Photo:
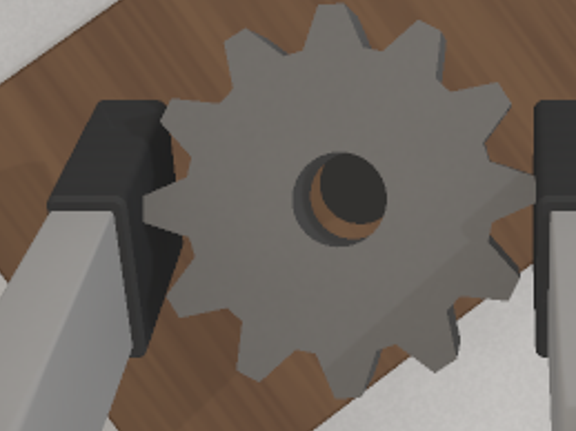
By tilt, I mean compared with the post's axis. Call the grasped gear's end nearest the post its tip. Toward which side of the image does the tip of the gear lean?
Right

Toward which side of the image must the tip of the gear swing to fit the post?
Left

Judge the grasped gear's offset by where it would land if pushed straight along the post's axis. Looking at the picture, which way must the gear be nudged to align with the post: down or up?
Up

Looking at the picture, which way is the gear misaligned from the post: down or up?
Down

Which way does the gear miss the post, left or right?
left

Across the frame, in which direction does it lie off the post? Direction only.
left

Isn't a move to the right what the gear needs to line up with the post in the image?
Yes
